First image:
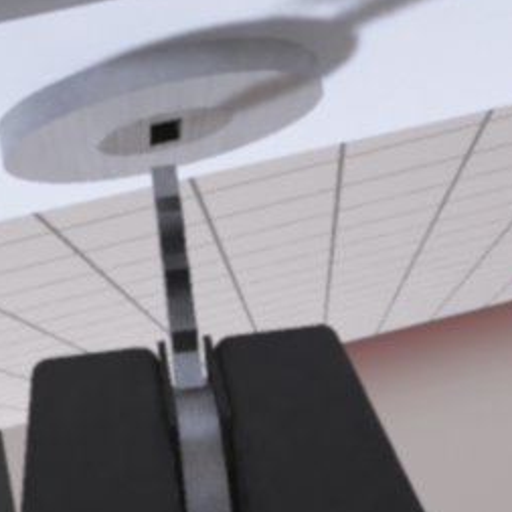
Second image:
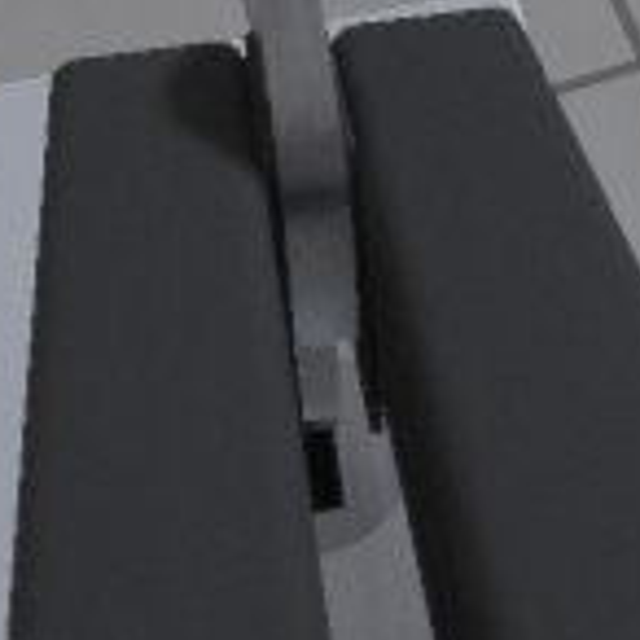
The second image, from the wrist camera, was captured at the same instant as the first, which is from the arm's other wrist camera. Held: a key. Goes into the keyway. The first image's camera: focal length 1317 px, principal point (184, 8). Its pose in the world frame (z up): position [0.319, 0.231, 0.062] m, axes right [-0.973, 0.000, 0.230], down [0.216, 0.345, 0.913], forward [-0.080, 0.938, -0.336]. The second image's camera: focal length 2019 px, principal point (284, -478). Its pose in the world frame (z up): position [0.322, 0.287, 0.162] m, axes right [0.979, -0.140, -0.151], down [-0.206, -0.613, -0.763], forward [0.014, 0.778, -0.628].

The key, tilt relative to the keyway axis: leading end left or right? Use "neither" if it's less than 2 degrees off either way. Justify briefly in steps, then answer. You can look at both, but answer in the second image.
Leading end at (318, 413)
30 mm back along its center line: (301, 145)
If it were straight, that would be at (244, 155)
The difference has a component of 57.4 px right
At about 17.73 px/mm, that's 57.4 / 17.73 = 3.2 mm
Its rear end leans asin(3.2 / 30) = 6° that way, so its leading end points left
=> left

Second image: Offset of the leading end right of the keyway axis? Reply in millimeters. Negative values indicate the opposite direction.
1.0

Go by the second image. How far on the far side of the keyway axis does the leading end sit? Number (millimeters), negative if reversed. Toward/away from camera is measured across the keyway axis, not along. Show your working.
The second image: leading end at (318, 413), keyway at (313, 450)
The first image: leading end at (163, 168), keyway at (165, 132)
Let g be the gap along the axis, d the offset away from the second image's camera, and s the offset to the right in the second image
s ≈ 1.0 mm
In the second image it looks 2.0 mm out along the axis: 0.45 g + 0.89 d - 0.01 s = 2.0
In the first image it looks 3.3 mm out along the axis: 0.97 g + 0.25 d + 0.02 s = 3.3
Solving: g = 3.2 mm, d = 0.6 mm
=> 0.6

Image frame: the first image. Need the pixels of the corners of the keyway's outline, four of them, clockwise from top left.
(149, 124), (182, 116), (180, 139), (149, 146)

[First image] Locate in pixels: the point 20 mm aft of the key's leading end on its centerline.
(189, 383)

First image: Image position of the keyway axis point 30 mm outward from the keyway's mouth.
(241, 452)

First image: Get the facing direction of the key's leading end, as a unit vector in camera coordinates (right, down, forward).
[-0.12, -0.93, 0.34]

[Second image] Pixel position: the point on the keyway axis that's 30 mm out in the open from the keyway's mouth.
(239, 202)

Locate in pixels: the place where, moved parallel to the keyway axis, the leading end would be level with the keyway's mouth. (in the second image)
(325, 436)

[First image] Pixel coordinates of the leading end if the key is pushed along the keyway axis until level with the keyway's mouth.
(155, 136)

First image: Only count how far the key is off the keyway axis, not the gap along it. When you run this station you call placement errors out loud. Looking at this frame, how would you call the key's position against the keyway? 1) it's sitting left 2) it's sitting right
1
